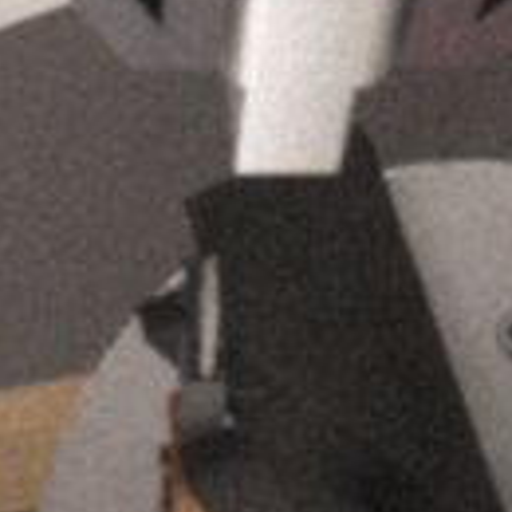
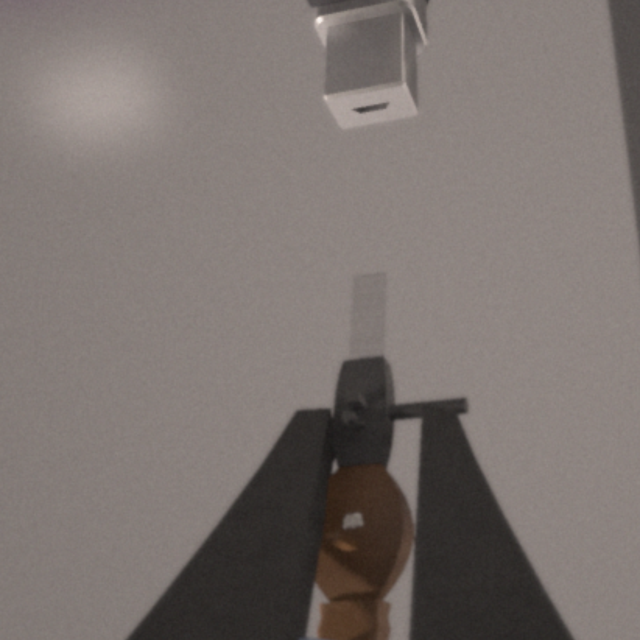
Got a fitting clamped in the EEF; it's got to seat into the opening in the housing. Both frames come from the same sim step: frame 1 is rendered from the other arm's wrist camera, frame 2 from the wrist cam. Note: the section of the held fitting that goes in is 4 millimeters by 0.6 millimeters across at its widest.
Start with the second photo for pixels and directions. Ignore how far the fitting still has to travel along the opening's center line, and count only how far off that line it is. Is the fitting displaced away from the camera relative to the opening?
Yes

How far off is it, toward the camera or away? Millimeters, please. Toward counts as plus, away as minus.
-3.2 mm

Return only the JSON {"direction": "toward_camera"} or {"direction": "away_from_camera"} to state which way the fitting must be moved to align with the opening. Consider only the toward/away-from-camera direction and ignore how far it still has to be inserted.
{"direction": "toward_camera"}

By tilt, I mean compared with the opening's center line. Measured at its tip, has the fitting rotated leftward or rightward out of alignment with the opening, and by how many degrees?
Rightward, 2°

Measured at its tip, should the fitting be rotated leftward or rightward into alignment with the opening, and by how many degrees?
Leftward, 2°

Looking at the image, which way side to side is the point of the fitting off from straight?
Right
